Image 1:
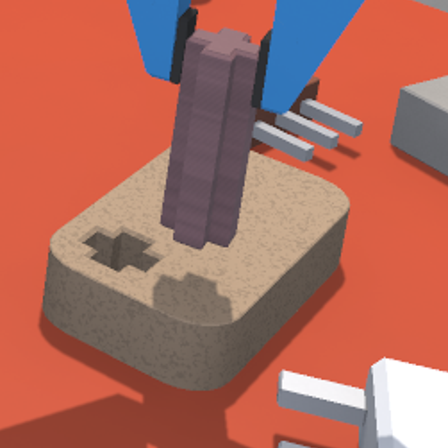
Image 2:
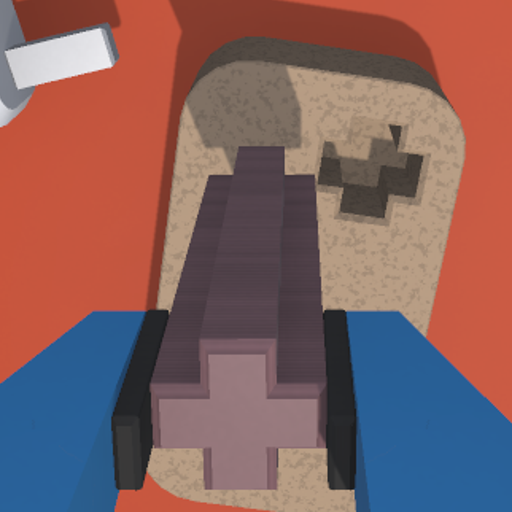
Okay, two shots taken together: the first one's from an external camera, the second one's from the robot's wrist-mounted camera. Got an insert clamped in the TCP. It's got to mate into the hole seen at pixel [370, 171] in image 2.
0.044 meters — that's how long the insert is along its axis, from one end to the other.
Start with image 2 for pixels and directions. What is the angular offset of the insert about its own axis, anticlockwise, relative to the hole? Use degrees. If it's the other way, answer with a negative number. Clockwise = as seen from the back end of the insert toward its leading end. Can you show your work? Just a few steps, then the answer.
Across its leading end, its midline runs from (216, 193) to (308, 193)
Matched to the hole, that would run from (216, 186) to (308, 199)
So it's rolled about 9° anticlockwise
Answer: +9
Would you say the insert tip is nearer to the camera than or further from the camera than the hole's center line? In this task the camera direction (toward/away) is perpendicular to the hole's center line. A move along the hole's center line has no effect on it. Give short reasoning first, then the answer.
Image 2: leading end at (262, 193), hole at (370, 171)
Image 1: leading end at (197, 232), hole at (120, 248)
Let g be the gap along the axis, d the offset away from image 2's camera, and s the offset to the right in image 2
s ≈ -15.9 mm
In image 2 it looks -0.3 mm out along the axis: 0.4 g + 0.9 d + 0.15 s = -0.3
In image 1 it looks 6.5 mm out along the axis: 0.86 g + 0.51 d + 0.11 s = 6.5
Solving: g = 11.2 mm, d = -2.6 mm
Answer: nearer
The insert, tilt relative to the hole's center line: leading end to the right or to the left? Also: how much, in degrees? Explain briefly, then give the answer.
Leading end at (262, 193)
30 mm back along its center line: (249, 320)
If it were straight, that would be at (248, 321)
The difference has a component of 0.6 px to the right
At about 9.95 px/mm, that's 0.6 / 9.95 = 0.1 mm
Its back end leans asin(0.1 / 30) = 0° that way
Answer: 0°
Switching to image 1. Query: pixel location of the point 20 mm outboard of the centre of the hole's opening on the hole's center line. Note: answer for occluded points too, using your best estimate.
(132, 167)
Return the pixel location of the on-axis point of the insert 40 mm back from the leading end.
(223, 60)
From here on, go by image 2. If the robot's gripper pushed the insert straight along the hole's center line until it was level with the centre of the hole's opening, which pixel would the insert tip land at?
(265, 161)
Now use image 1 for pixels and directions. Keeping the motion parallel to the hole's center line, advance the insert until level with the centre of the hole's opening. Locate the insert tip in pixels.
(190, 277)
